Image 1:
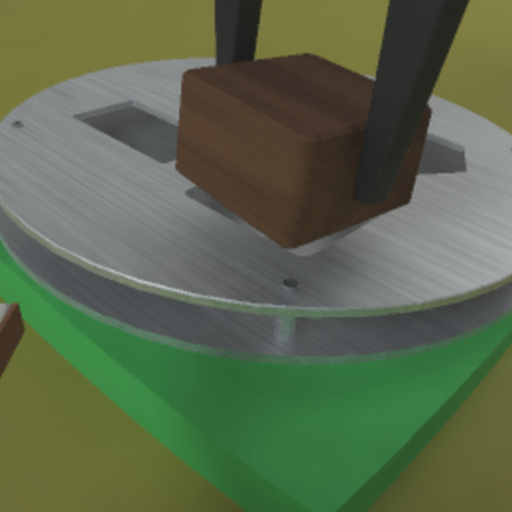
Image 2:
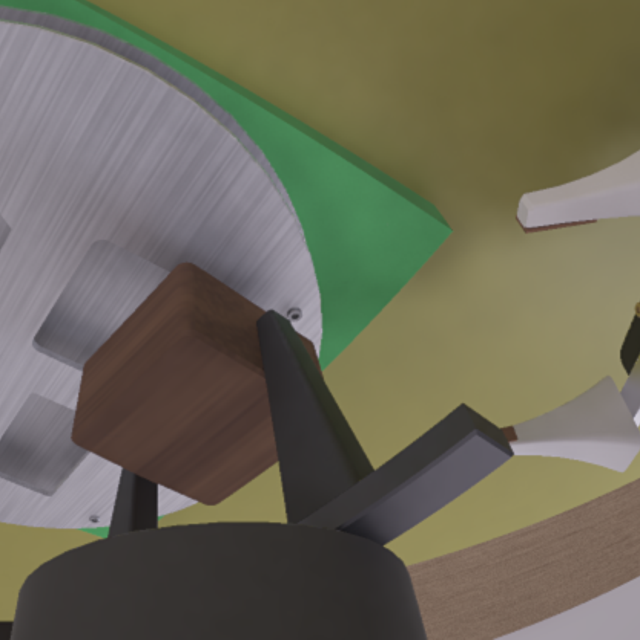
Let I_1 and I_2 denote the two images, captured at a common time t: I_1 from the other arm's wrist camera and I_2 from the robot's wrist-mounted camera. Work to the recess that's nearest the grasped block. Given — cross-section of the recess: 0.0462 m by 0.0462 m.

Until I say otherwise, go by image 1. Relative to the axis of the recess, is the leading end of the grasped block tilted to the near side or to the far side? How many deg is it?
Far side, 1.4°
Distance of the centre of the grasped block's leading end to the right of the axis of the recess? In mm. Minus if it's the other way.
-0.3
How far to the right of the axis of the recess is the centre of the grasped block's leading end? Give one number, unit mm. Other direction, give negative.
-0.3
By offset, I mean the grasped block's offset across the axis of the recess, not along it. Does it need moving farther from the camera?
Yes.
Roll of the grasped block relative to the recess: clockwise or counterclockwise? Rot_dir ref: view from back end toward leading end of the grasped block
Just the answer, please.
Clockwise
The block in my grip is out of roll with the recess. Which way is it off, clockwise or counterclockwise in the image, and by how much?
Clockwise, by 7.1°.
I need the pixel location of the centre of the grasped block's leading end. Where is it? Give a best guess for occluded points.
[293, 186]
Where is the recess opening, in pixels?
[292, 198]
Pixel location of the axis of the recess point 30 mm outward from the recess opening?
[304, 101]
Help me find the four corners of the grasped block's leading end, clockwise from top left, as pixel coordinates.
[175, 170], [297, 139], [409, 203], [287, 251]
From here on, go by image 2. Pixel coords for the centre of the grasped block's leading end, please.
[198, 357]
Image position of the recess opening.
[132, 330]
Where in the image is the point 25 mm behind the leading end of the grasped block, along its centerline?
[201, 426]
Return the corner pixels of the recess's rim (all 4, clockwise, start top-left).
[97, 235], [247, 309], [162, 406], [28, 346]
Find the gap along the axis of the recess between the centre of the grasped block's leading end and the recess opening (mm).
12.7 mm
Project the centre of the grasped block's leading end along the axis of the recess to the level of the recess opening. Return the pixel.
[197, 327]
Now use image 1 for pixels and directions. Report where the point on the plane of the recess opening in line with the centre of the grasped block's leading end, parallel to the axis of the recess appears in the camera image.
[288, 229]
